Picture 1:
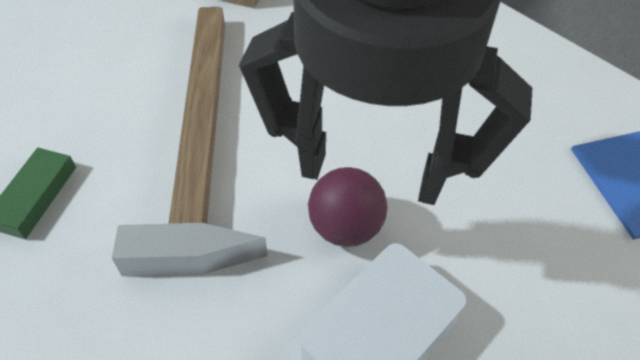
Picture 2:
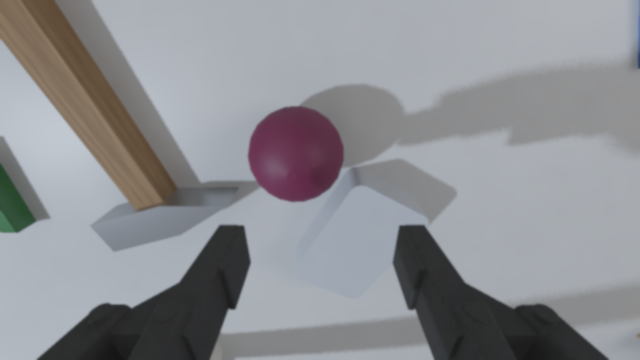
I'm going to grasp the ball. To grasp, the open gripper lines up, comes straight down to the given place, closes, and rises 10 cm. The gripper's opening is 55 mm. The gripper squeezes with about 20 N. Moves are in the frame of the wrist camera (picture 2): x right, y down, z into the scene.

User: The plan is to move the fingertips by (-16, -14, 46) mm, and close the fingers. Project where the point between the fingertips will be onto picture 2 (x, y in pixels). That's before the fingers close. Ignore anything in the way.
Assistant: (291, 197)

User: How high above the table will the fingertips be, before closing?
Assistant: 32 mm

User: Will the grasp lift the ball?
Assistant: No
